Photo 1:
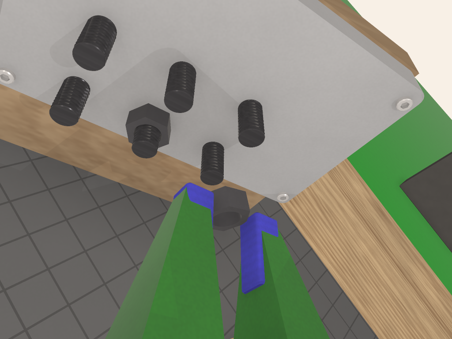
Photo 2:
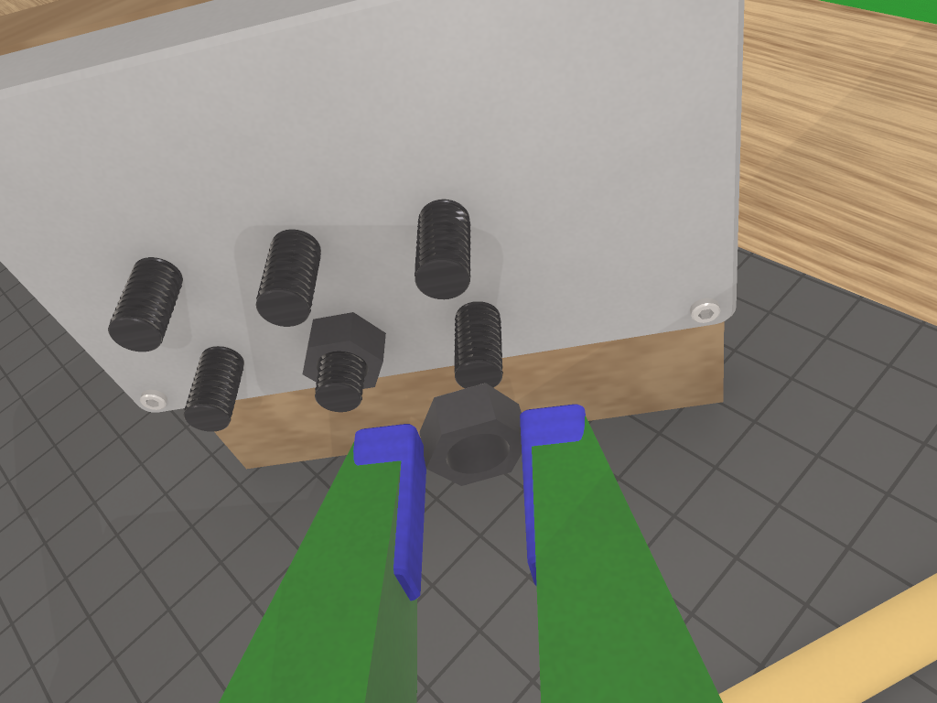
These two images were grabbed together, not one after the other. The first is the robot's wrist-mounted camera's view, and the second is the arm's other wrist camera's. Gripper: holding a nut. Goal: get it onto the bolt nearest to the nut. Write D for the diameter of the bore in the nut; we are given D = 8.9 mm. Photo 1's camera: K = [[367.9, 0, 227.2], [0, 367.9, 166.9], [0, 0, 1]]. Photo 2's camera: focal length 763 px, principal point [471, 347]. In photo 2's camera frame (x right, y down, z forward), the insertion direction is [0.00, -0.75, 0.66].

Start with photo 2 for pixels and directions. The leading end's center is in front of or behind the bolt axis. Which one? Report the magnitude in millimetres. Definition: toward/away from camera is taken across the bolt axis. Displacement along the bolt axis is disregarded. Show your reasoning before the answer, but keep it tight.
Photo 2: leading end at [468, 416], bolt at [478, 377]
Photo 1: leading end at [222, 199], bolt at [211, 178]
Let g be the gap along the axis, d the offset away from photo 2's camera, and s the offset to the right in photo 2
s ≈ -1.5 mm
In photo 2 it looks 5.6 mm out along the axis: 0.78 g + 0.63 d + 0.01 s = 5.6
In photo 1 it looks 3.4 mm across the axis (right is positive): -0.69 d + 0.73 s = 3.4
Solving: g = 12.5 mm, d = -6.5 mm
Answer: 6.5 mm in front

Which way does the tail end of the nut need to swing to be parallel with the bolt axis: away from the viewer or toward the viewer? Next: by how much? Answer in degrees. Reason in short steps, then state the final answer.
If it were straight, the nut would be seen about 54° from end-on
It's seen about 51° from end-on
Its tail end leans 54 - 51 = 3° toward the viewer, so its leading end points away from the viewer
Answer: 3° away
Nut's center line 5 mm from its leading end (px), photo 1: [225, 213]
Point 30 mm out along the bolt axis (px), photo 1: [207, 262]
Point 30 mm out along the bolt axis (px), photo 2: [480, 550]
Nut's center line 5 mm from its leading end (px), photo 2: [475, 443]
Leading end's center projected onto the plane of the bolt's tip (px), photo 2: [468, 350]
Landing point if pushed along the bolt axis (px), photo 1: [223, 167]

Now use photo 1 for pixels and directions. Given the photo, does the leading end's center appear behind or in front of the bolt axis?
In front

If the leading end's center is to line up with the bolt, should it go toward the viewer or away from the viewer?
Away
